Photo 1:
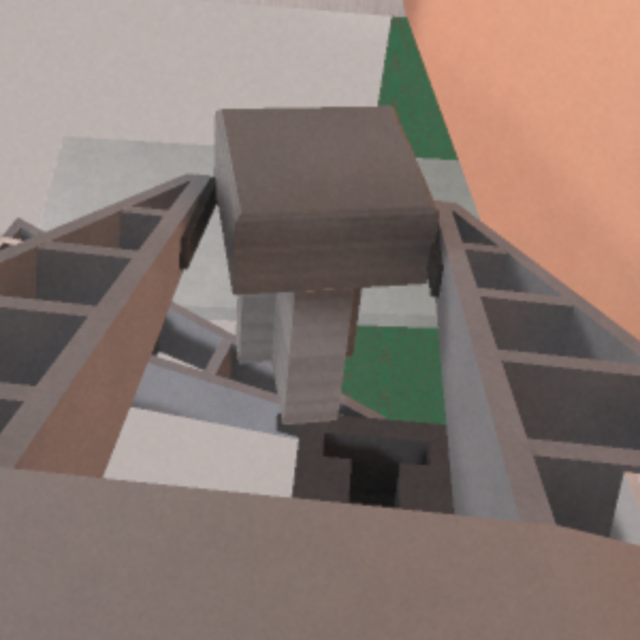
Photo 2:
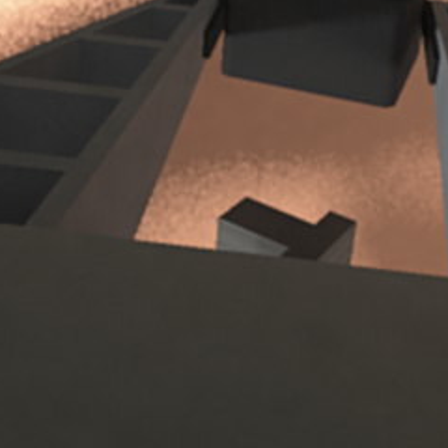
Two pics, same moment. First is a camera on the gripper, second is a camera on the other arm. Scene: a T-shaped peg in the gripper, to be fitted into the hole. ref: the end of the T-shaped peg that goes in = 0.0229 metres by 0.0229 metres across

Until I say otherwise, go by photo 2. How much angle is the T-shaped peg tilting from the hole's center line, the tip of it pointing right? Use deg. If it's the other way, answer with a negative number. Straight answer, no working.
+0.2
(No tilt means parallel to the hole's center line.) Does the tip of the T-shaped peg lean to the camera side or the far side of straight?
It leans to the camera side, by 1.9°.
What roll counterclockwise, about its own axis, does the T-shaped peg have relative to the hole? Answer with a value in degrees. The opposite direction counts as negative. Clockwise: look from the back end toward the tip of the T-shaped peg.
+14.4
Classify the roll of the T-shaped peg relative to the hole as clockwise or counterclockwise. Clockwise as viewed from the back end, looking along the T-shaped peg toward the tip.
counterclockwise
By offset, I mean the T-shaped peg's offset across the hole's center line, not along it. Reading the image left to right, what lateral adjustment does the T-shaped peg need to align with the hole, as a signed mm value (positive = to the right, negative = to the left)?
+5.5 mm
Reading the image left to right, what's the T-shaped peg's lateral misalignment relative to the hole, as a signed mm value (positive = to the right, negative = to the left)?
-5.5 mm
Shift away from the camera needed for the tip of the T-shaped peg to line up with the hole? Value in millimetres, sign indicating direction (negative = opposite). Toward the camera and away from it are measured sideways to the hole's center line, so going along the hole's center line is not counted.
+16.0
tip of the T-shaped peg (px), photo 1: (300, 378)
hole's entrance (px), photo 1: (375, 478)
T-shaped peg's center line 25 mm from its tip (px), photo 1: (310, 280)
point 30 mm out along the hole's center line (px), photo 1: (387, 377)
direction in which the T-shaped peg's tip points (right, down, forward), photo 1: [-0.10, 0.80, 0.60]
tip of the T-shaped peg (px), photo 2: (280, 226)
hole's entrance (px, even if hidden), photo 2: (325, 61)
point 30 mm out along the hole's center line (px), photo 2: (310, 190)
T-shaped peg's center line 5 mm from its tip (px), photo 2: (277, 247)
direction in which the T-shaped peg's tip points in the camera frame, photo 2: [0.11, -0.93, -0.34]
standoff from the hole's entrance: 29.8 mm
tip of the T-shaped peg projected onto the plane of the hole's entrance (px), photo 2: (294, 89)
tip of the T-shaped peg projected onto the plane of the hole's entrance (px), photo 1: (295, 478)
